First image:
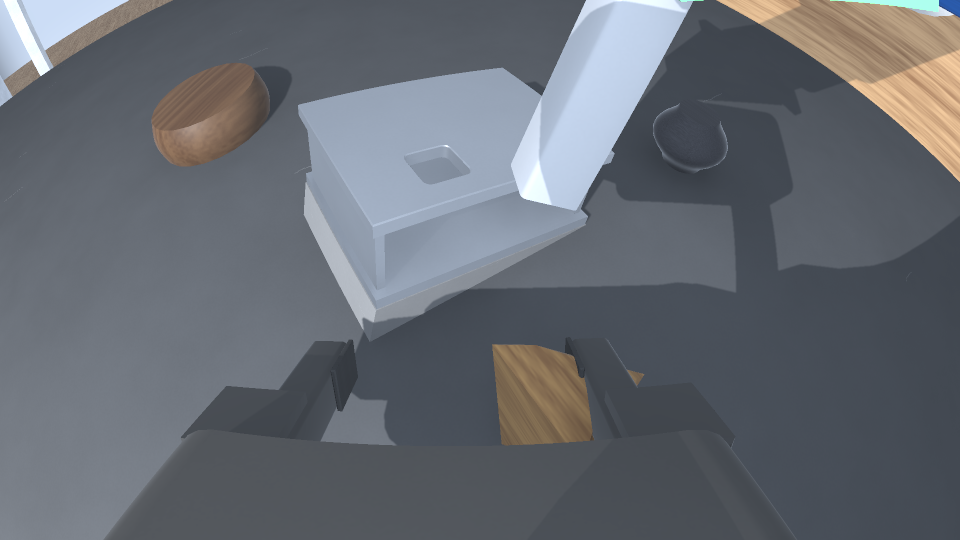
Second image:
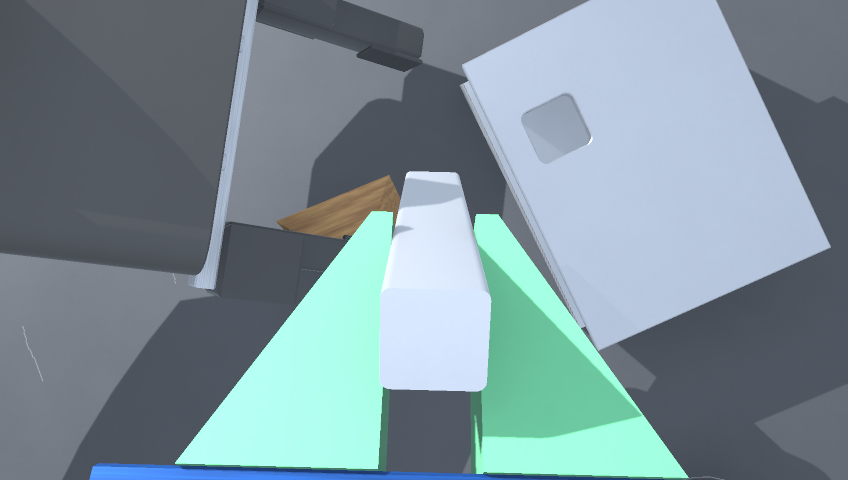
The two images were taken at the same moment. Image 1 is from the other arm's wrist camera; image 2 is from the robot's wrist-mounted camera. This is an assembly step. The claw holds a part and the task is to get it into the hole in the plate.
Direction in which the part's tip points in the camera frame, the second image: [0.02, -0.26, 0.97]
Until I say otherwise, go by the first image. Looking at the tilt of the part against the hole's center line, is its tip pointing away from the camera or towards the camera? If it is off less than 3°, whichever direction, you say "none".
Towards
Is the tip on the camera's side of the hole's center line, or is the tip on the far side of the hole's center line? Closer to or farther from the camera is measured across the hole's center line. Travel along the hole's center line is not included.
Camera's side
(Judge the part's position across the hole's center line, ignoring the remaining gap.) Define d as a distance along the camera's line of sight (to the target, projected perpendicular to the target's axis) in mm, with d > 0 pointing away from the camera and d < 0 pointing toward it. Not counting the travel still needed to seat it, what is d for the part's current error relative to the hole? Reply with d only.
-28.6
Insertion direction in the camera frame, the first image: [-0.15, 0.64, 0.75]
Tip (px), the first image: (543, 186)
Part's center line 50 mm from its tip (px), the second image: (432, 251)
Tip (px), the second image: (431, 198)
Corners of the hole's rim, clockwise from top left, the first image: (402, 155), (446, 144), (473, 171), (426, 185)
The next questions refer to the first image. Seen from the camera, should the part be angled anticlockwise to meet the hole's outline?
Yes
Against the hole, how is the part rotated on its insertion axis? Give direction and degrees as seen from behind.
Clockwise 27.6°
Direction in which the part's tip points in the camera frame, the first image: [-0.33, 0.68, 0.66]
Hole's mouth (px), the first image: (437, 163)
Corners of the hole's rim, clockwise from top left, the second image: (519, 115), (570, 90), (594, 140), (543, 165)
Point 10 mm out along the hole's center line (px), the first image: (440, 136)
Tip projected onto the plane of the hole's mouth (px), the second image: (436, 197)
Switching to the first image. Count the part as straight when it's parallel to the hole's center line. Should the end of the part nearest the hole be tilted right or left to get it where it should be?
right
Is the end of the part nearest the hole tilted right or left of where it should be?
left
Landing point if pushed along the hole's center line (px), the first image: (523, 247)
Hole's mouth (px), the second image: (556, 128)
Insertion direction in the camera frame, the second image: [0.08, -0.07, 0.99]
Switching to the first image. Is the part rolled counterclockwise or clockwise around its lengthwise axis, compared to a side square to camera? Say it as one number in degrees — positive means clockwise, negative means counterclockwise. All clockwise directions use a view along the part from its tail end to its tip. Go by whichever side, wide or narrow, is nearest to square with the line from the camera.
-27.7
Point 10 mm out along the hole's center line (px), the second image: (561, 124)
